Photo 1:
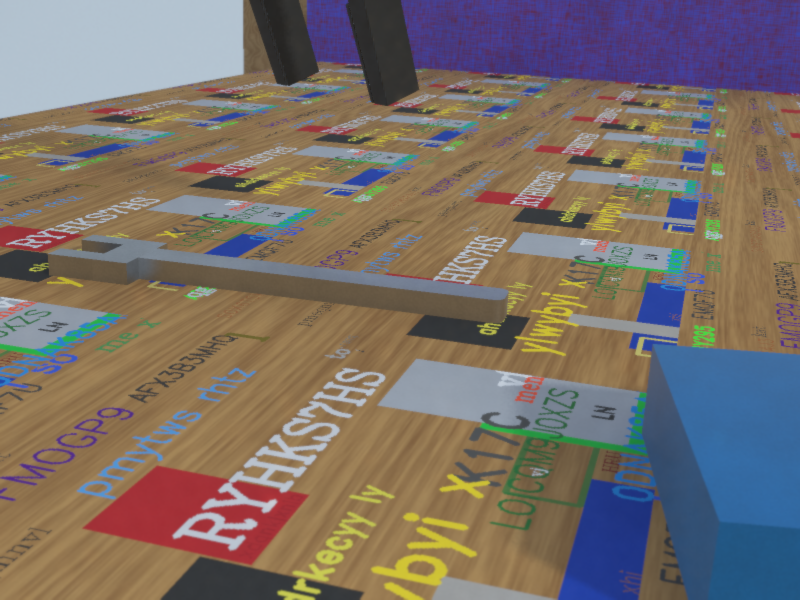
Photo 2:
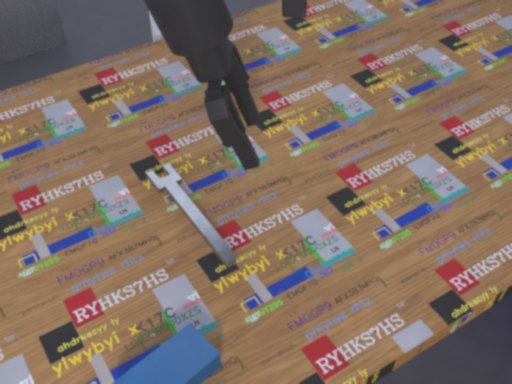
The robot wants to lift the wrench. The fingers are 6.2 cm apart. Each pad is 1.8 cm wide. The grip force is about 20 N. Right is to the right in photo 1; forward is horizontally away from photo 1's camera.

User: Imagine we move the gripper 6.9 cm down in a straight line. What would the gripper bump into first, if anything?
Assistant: The table
